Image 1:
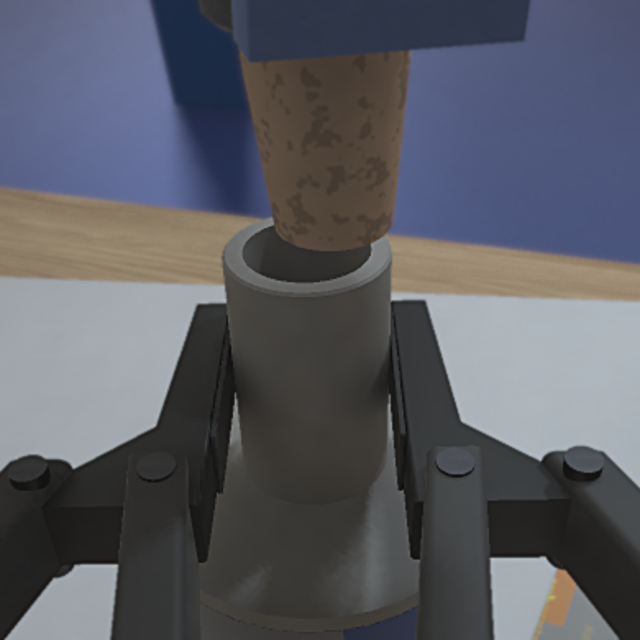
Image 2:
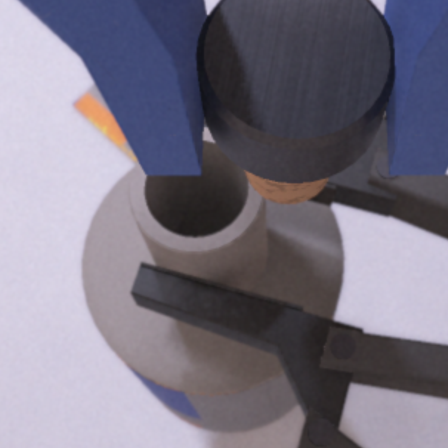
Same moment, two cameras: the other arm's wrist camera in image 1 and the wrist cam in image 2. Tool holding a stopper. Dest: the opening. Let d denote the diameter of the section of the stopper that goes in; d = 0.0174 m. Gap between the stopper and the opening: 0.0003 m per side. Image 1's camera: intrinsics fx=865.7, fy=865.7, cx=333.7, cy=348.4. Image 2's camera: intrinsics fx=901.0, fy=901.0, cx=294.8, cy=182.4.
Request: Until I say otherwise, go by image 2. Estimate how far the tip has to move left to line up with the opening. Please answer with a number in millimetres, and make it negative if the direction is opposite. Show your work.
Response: Tip at [287, 163], opening at [196, 187]
Gap along the axis ≈ 12.1 mm
Pushed straight in, it lands at [287, 189]
Its miss has a component of 89.9 px right
Scale that way ≈ 5.83 px/mm
Offset = 89.9 / 5.83 = 15.4 mm
Final answer: 15.4
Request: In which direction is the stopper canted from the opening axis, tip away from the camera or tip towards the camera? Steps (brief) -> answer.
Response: If it were straight, the stopper would be seen about 22° from end-on
It's seen about 21° from end-on
Its back end leans 22 - 21 = 1° towards the camera, so its tip points away from the camera
Final answer: away
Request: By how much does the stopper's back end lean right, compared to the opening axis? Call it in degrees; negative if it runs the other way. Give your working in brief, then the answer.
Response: Tip at [287, 163]
30 mm back along its center line: [294, 80]
If it were straight, that would be at [290, 74]
The difference has a component of 3.9 px right
At about 7.78 px/mm, that's 3.9 / 7.78 = 0.5 mm
Its back end leans asin(0.5 / 30) = 1° that way, so its tip points left
Final answer: 1
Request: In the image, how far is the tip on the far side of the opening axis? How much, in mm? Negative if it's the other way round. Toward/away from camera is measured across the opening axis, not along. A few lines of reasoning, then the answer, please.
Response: Image 2: tip at [287, 163], opening at [196, 187]
Image 1: tip at [333, 220], opening at [306, 249]
Let g be the gap along the axis, d the offset away from image 2's camera, and s the offset to the right in image 2
s ≈ 15.4 mm
In image 2 it looks 0.5 mm out along the axis: 0.37 g + 0.92 d - 0.13 s = 0.5
In image 1 it looks 3.2 mm out along the axis: 0.88 g + 0.17 d - 0.45 s = 3.2
Solving: g = 11.9 mm, d = -2.1 mm
Final answer: -2.1
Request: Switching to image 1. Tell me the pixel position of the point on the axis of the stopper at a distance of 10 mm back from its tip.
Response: [329, 139]
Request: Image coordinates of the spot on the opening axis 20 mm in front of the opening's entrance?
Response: [301, 108]
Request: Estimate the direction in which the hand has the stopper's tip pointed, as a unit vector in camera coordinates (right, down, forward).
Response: [0.04, 0.80, 0.60]
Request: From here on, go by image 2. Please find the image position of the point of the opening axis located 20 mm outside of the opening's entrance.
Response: [185, 140]
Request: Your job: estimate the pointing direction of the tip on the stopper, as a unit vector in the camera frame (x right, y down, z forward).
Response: [-0.04, 0.33, 0.94]
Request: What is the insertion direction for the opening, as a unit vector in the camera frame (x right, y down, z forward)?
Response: [-0.02, 0.36, 0.93]
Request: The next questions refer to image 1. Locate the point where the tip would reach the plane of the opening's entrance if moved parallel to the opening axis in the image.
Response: [335, 308]
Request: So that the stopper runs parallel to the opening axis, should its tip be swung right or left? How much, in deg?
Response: 1 degree left
